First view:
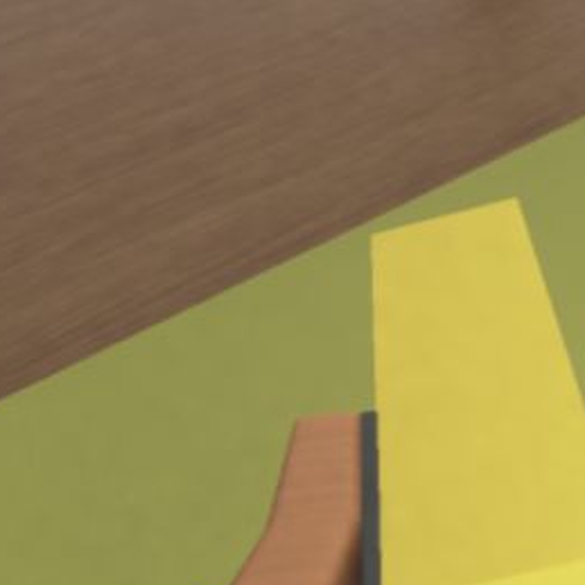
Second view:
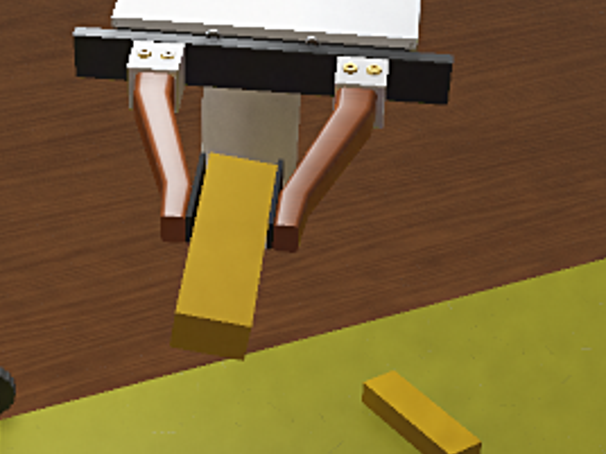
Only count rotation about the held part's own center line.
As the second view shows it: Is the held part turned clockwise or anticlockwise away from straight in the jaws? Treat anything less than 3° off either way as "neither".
Clockwise
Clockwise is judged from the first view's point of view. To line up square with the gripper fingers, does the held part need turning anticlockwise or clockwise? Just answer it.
Clockwise
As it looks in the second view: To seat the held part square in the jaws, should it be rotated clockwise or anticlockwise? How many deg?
Anticlockwise, 8°
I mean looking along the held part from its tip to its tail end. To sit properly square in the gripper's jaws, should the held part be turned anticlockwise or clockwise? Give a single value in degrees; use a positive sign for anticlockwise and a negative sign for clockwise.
8
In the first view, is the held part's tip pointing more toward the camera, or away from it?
Away
